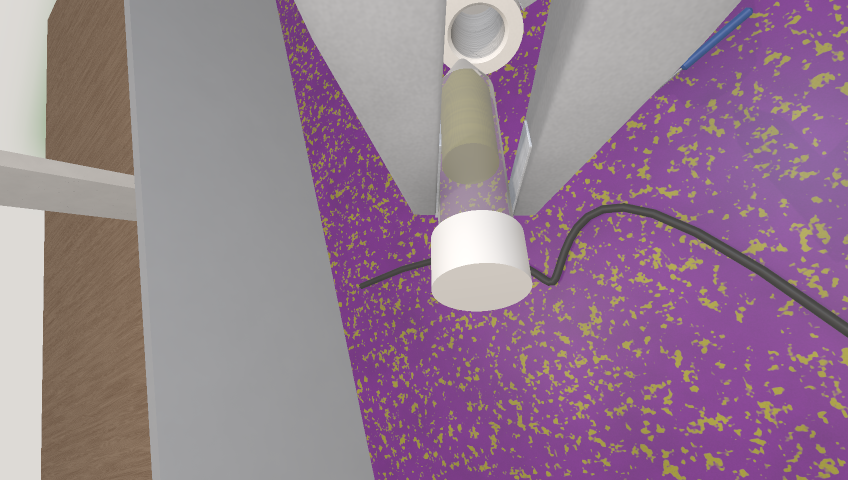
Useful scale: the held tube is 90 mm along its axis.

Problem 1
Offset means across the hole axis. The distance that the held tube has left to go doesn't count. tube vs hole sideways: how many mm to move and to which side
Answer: 6.4 mm, right
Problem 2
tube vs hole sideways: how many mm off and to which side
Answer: 6.4 mm, left
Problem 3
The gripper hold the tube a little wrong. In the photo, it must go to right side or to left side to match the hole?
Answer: Right side
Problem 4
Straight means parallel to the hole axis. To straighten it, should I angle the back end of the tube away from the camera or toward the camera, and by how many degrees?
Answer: Toward the camera, 2 degrees
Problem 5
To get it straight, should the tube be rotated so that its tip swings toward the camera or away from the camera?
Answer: Away from the camera
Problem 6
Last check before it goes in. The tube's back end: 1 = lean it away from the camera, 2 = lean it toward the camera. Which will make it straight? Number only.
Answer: 2
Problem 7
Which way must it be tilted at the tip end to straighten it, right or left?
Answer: right
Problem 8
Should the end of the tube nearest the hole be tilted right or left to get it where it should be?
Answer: right
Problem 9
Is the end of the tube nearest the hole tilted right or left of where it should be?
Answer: left
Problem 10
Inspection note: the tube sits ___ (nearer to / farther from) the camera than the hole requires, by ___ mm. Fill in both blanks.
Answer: Nearer to, 2.0 mm
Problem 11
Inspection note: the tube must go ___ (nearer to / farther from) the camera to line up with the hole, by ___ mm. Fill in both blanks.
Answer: Farther from, 2.0 mm
